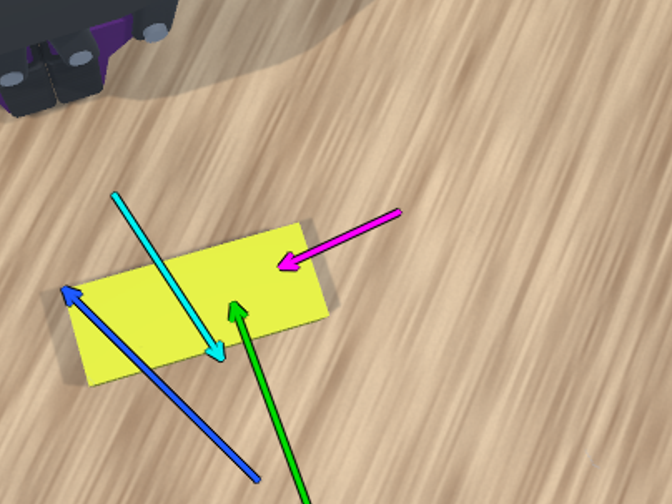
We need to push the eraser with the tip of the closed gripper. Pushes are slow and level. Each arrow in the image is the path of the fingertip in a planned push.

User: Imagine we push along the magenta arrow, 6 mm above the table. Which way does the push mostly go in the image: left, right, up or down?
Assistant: left

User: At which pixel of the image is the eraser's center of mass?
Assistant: (194, 305)

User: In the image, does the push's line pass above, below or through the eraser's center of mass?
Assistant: Through it

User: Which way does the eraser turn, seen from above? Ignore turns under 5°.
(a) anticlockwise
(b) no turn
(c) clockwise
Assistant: b
